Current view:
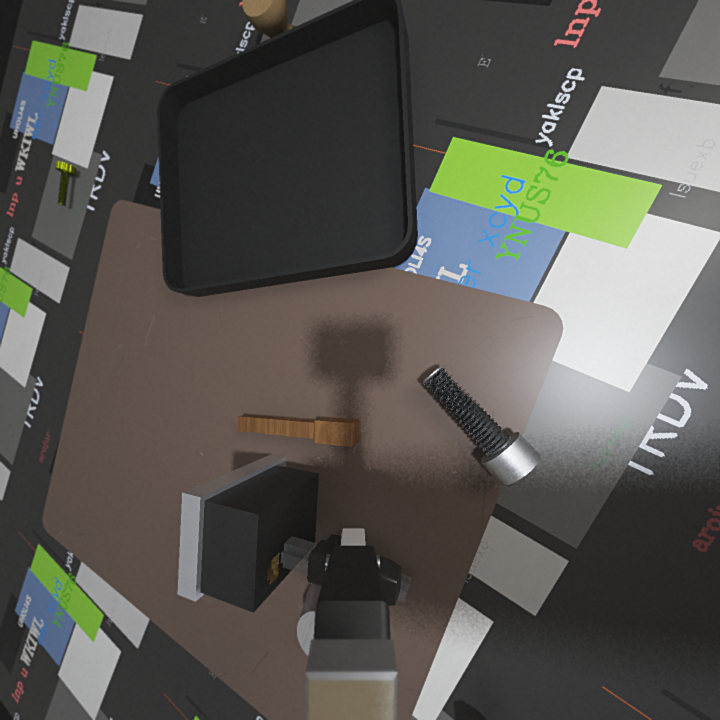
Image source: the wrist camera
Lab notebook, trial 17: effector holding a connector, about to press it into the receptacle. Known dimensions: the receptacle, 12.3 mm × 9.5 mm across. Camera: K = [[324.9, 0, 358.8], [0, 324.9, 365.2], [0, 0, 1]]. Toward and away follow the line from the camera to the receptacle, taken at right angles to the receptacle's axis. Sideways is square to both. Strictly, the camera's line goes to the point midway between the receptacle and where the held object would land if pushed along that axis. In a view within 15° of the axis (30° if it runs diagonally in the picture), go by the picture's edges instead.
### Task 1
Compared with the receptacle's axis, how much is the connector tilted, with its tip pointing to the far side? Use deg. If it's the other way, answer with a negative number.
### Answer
-1
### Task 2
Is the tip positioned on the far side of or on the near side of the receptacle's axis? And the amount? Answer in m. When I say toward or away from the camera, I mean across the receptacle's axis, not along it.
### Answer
0.0095 m to the near side
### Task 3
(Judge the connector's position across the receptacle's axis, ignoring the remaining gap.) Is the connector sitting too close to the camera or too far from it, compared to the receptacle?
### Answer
Too close
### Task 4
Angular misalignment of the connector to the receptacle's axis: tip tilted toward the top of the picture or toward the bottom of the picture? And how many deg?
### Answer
1 degree up
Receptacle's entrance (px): (274, 568)
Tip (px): (286, 551)
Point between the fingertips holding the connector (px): (352, 567)
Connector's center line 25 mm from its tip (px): (334, 565)
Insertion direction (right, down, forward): [-0.94, -0.06, 0.34]
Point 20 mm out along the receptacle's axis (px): (310, 579)
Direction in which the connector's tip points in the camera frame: [-0.94, -0.08, 0.33]
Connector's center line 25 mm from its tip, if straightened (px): (334, 565)
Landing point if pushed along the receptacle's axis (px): (272, 547)
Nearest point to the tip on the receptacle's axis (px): (288, 573)
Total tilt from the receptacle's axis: 1 degree
